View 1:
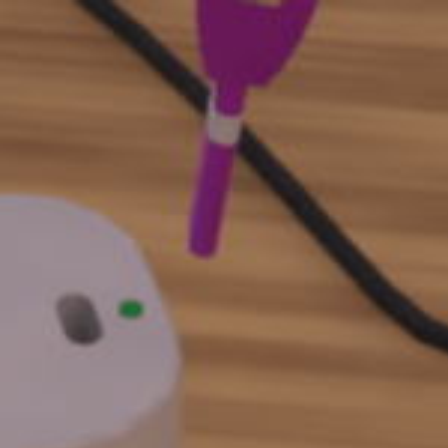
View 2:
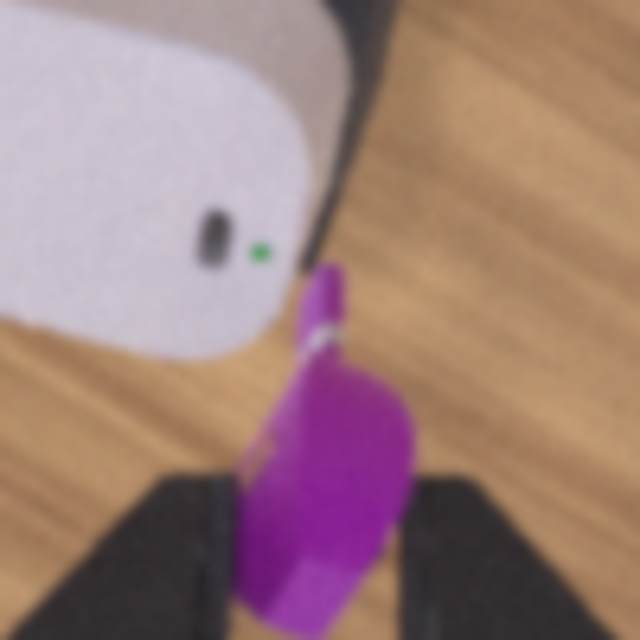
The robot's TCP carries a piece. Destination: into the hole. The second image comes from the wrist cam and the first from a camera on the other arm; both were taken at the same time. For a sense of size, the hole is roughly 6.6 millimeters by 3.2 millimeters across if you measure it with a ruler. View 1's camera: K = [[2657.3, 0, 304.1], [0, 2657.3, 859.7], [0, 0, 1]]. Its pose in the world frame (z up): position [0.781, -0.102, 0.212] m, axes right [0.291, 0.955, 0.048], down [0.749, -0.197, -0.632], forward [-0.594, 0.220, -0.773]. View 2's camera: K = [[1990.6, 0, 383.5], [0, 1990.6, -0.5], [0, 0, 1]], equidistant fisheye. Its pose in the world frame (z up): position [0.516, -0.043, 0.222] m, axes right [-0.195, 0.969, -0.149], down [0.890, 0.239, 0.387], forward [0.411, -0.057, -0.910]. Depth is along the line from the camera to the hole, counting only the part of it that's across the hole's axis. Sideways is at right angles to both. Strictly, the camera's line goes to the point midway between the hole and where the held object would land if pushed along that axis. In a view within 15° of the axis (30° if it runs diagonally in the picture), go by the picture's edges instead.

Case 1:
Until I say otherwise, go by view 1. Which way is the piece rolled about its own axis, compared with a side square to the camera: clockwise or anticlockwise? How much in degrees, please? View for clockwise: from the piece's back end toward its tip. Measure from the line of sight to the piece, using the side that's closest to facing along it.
Anticlockwise, 6°

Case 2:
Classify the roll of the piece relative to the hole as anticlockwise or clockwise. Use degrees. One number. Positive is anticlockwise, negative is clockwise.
-16

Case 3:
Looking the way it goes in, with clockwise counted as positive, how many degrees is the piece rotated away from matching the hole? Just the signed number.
+16

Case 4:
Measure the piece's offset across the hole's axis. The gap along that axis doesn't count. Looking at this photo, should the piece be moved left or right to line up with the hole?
It should be moved left.

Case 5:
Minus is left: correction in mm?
-10.1 mm

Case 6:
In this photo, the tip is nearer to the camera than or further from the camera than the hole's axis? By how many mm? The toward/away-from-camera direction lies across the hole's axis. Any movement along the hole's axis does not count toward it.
Further, 4.1 mm

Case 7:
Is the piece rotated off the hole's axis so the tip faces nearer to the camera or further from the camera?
Nearer

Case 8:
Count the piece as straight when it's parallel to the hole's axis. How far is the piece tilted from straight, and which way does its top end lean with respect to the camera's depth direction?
4 degrees, top end away from the camera

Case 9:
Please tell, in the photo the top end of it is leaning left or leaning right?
right

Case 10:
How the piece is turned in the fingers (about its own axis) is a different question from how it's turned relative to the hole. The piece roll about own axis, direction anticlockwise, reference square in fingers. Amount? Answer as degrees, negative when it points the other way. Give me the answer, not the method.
-27

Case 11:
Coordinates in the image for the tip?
(201, 239)

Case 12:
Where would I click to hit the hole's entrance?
(79, 319)

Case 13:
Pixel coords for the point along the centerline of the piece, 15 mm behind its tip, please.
(232, 76)

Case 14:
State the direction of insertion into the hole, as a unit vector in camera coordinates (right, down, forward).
[-0.05, 0.63, 0.77]

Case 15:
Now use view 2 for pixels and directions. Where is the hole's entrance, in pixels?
(214, 240)

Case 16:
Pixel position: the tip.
(322, 286)

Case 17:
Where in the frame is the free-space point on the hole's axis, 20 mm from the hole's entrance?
(160, 359)

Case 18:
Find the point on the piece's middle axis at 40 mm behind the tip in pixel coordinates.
(312, 575)

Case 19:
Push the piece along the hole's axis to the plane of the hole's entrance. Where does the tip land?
(332, 257)

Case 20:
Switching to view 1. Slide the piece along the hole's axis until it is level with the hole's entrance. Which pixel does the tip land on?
(200, 289)
